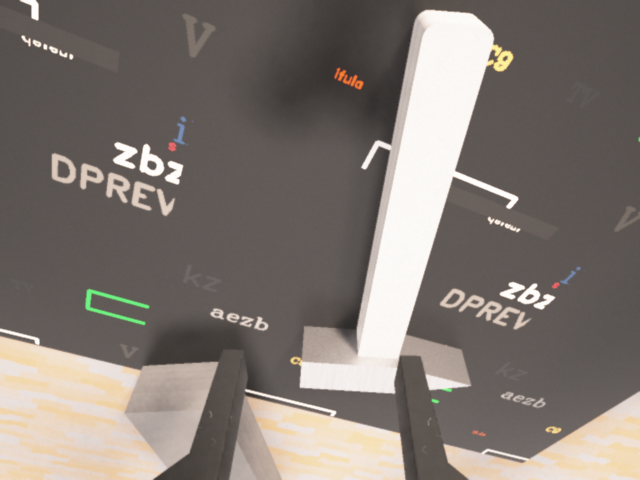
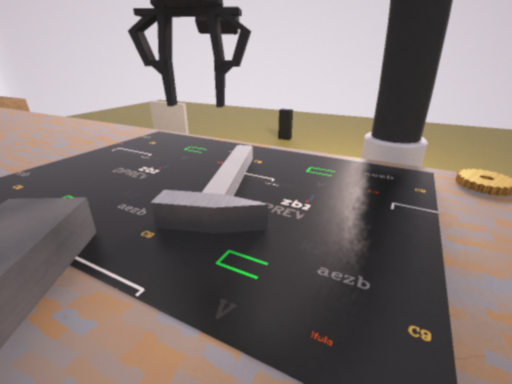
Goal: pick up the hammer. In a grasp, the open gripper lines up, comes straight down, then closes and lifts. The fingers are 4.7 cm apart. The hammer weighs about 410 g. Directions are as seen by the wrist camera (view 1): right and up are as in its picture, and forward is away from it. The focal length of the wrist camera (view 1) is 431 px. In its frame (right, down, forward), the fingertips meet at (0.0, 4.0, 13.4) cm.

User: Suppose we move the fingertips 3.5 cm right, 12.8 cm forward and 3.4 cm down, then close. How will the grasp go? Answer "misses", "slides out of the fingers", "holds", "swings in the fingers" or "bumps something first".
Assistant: bumps something first
